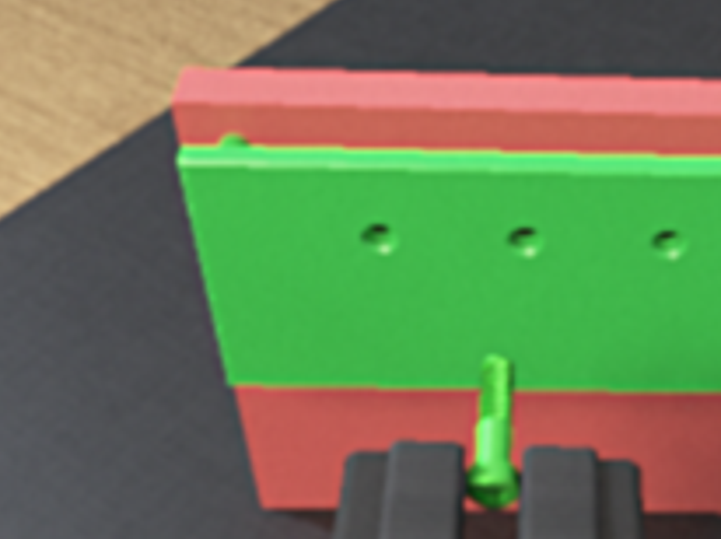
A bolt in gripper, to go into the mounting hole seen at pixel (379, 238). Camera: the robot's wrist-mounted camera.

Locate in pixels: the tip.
x=498, y=366
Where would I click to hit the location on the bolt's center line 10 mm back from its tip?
x=495, y=435
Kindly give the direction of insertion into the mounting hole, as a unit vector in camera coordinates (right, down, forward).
[-0.01, -0.68, 0.73]
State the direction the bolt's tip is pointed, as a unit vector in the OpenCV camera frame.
[0.00, -0.72, 0.69]
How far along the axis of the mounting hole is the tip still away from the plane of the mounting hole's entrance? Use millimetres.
40.8 mm
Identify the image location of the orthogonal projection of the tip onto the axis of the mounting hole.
x=348, y=450
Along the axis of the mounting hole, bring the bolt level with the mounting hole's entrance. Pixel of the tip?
x=505, y=155
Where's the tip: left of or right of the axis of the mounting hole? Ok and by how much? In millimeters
17.3 mm right
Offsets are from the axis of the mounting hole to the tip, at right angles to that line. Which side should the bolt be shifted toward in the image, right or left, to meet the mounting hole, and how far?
Left, 17.3 mm
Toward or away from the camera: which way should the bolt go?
Away from the camera
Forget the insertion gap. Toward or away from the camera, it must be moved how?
Away from the camera
